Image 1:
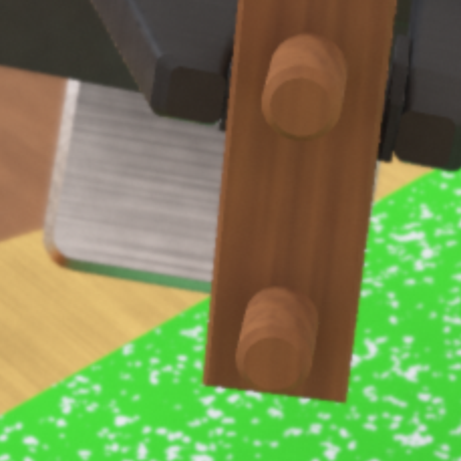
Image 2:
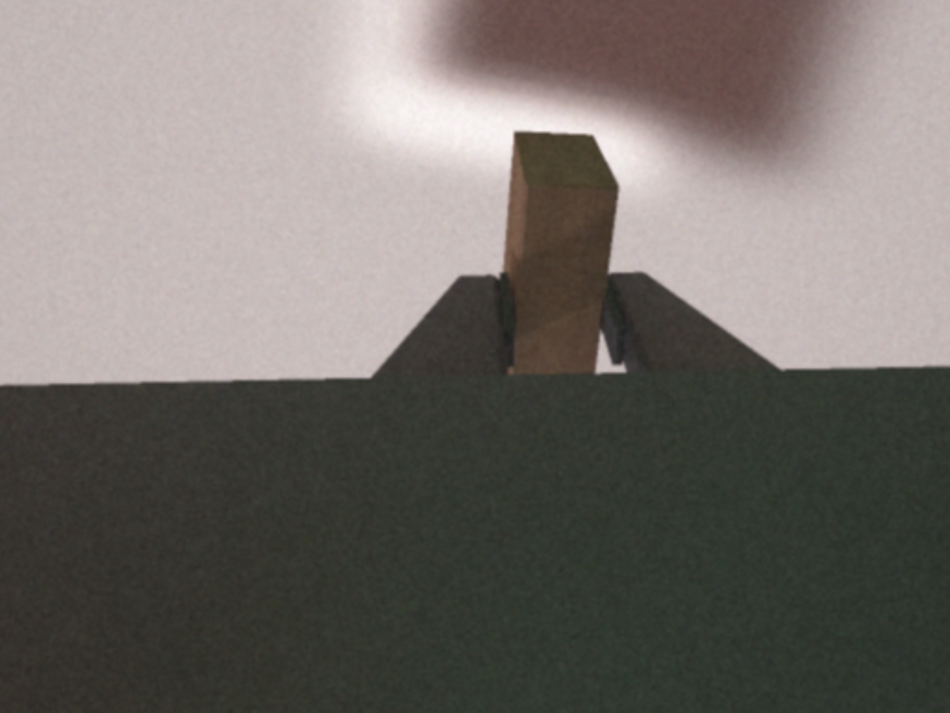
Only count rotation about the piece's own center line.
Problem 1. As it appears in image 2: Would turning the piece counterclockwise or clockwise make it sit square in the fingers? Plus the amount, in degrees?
Counterclockwise, 4°
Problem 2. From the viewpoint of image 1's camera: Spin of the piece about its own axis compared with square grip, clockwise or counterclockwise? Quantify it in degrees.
Counterclockwise, 4°
